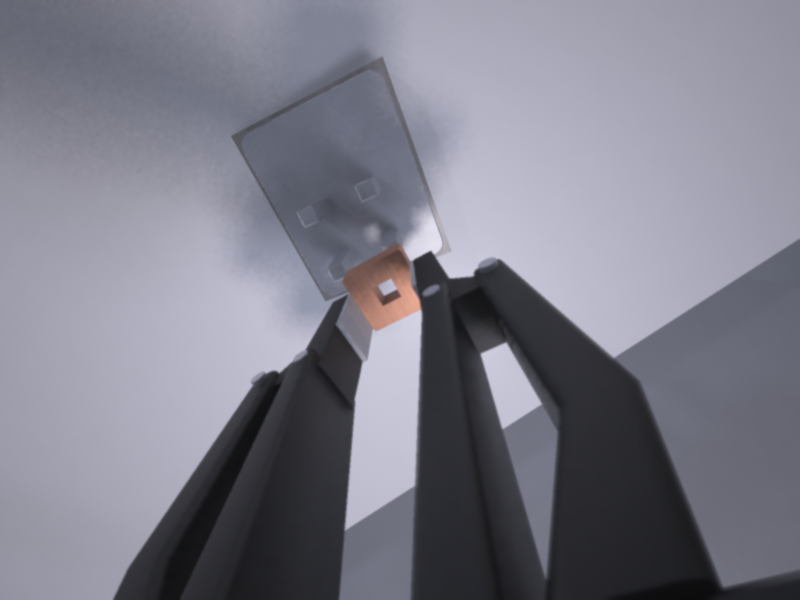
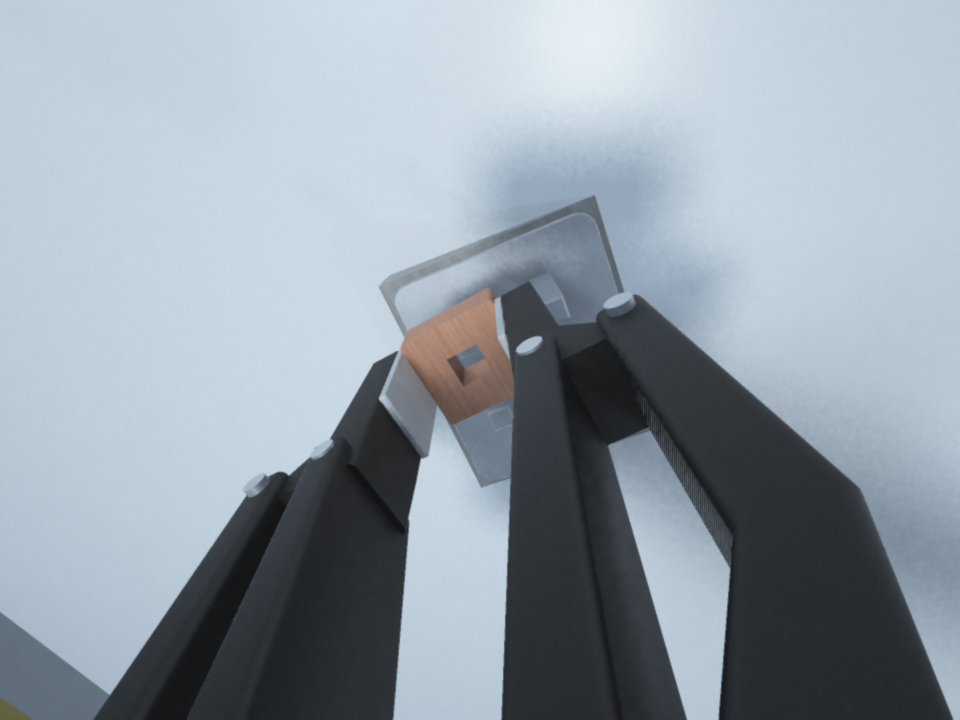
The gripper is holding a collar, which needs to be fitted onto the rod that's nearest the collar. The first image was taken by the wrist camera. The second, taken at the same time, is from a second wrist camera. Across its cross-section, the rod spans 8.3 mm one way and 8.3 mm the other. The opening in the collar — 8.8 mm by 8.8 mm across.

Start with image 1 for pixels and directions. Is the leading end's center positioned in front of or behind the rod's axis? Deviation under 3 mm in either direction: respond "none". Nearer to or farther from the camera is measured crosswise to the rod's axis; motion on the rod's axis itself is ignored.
behind

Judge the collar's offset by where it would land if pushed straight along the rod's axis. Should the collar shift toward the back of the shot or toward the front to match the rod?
Toward the front

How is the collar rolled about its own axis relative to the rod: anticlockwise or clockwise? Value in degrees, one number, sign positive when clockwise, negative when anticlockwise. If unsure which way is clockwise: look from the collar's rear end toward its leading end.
-6

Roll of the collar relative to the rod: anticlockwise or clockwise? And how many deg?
6° anticlockwise

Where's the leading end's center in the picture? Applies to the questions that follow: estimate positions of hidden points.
(387, 283)

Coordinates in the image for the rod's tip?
(392, 250)

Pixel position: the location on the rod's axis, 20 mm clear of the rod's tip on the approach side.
(391, 262)

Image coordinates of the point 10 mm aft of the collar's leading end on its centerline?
(386, 291)

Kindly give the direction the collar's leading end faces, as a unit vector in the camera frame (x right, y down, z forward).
[0.00, -0.40, 0.92]

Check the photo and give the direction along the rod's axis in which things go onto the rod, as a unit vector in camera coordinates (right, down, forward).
[0.00, -0.41, 0.91]

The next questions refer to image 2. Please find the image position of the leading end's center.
(470, 349)

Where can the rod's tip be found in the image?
(468, 345)

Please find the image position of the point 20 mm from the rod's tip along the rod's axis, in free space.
(466, 369)

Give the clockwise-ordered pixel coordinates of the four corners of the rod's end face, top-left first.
(454, 340), (473, 333), (481, 350), (462, 357)

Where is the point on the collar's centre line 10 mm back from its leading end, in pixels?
(469, 363)

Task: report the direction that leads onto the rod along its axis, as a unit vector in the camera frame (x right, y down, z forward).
[0.00, -0.39, 0.92]

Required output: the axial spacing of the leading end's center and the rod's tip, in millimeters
23.9

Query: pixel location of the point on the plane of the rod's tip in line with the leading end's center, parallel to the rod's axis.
(472, 322)

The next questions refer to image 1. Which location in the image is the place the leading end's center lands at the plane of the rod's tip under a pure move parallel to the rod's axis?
(389, 266)
